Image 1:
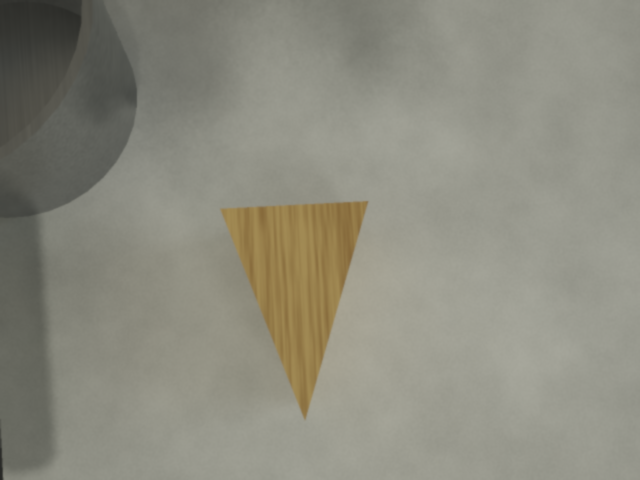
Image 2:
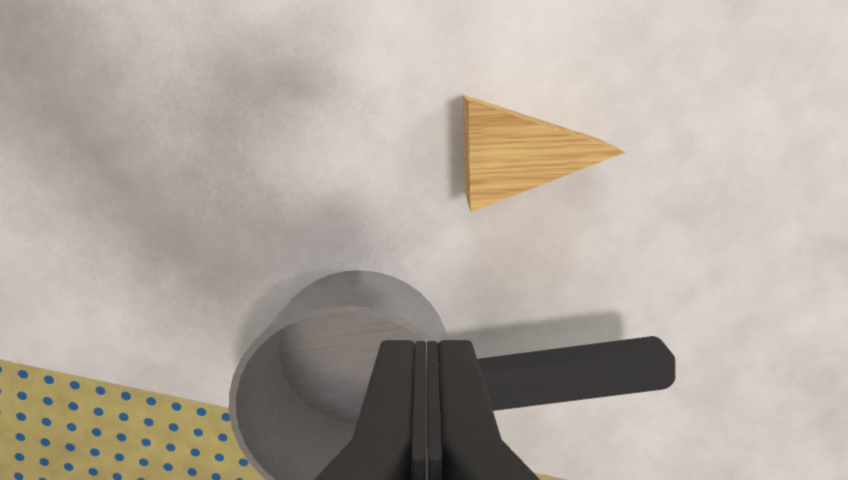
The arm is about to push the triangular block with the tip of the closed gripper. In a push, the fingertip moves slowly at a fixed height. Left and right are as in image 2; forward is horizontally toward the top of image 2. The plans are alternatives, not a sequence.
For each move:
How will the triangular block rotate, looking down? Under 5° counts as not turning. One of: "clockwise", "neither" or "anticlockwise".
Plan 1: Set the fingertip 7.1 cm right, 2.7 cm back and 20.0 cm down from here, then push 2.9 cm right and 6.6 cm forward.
anticlockwise
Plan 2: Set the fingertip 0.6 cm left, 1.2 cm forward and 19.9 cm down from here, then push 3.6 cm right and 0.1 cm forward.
neither
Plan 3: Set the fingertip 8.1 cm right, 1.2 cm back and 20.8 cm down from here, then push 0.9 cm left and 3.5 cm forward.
anticlockwise
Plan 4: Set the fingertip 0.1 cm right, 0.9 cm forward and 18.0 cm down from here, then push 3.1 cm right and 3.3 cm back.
anticlockwise
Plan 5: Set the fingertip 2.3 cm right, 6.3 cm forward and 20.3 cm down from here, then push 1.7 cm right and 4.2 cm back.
anticlockwise
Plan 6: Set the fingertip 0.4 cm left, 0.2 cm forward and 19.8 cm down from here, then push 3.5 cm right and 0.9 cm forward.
neither
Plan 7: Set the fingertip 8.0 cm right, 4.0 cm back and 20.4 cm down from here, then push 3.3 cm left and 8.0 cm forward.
anticlockwise
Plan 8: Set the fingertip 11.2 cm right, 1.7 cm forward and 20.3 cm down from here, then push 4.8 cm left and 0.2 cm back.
neither
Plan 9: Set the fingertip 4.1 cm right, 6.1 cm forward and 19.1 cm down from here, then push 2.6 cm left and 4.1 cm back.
anticlockwise
